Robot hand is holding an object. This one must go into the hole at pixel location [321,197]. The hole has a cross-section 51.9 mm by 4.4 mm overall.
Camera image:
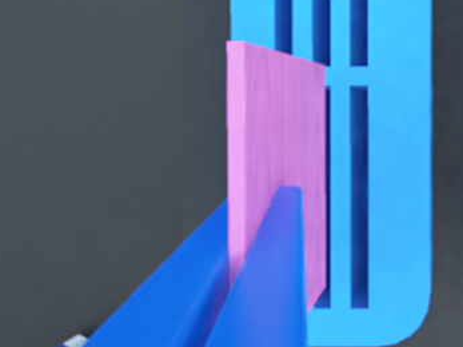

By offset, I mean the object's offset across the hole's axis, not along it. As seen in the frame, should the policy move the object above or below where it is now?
Below
